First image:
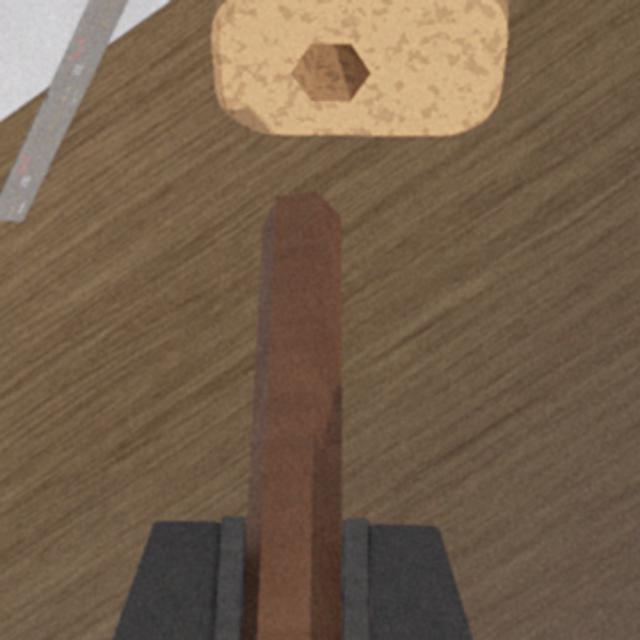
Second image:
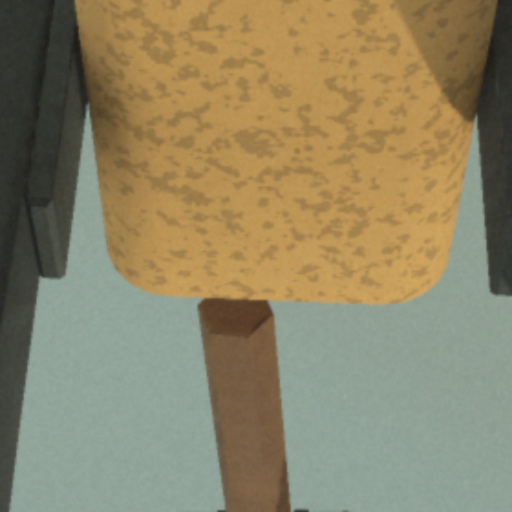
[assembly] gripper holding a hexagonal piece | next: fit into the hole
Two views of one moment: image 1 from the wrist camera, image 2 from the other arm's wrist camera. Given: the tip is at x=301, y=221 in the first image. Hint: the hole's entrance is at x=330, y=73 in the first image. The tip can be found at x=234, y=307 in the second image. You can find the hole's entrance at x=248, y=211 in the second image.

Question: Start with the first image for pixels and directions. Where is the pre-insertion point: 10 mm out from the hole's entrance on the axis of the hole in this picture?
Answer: x=324, y=132
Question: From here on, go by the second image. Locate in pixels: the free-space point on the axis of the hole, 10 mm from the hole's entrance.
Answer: x=248, y=264
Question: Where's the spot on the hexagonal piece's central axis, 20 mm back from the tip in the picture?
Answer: x=246, y=413
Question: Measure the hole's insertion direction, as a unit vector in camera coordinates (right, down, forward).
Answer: [-0.05, -0.63, -0.77]
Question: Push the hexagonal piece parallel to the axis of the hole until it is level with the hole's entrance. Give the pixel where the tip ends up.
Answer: x=233, y=194
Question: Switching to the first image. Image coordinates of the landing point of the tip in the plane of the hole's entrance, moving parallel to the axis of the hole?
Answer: x=317, y=87
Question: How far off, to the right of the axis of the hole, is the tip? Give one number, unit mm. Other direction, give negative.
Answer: -1.3
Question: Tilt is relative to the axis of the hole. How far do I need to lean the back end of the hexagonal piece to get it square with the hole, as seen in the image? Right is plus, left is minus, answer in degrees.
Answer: -3°
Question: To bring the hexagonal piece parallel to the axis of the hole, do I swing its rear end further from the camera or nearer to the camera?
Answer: Further
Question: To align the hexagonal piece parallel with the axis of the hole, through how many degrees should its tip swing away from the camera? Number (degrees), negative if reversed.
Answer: -9
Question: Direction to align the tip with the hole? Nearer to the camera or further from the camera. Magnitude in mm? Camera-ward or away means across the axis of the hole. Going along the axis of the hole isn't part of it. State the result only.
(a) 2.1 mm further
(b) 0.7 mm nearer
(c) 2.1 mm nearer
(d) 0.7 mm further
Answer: c
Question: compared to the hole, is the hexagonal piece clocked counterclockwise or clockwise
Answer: counterclockwise
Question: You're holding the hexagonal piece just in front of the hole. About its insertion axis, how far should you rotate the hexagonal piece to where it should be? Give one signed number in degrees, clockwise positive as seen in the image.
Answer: +8°
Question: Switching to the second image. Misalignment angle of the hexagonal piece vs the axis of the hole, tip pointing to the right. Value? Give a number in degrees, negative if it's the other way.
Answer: -4
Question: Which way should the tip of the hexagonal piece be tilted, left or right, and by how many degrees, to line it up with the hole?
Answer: Right, 4 degrees
